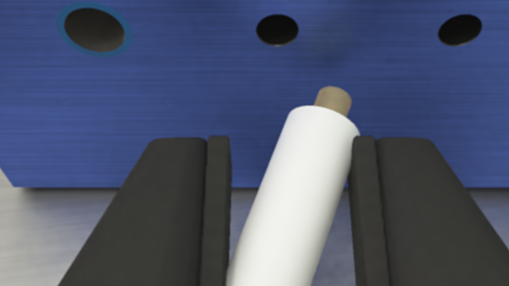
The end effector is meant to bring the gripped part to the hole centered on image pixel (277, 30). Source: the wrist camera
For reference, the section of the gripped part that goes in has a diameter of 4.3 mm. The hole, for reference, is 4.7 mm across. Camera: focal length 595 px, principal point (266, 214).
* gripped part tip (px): (335, 97)
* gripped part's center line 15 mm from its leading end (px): (297, 201)
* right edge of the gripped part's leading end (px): (352, 101)
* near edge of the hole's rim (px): (275, 14)
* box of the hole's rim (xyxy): [257, 15, 297, 45]
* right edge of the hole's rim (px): (297, 29)
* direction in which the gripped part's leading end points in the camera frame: [0.34, -0.87, 0.36]
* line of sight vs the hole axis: 44°
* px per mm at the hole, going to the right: 8.6
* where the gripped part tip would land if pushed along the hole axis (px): (333, 75)
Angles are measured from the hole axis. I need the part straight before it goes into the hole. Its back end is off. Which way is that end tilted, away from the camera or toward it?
Away from the camera.
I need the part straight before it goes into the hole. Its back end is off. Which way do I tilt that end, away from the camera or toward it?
Toward the camera.
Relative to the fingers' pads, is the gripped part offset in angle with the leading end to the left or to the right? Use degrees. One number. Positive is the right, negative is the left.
20
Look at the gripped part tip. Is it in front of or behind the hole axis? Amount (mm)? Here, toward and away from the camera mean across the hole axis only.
8.2 mm behind
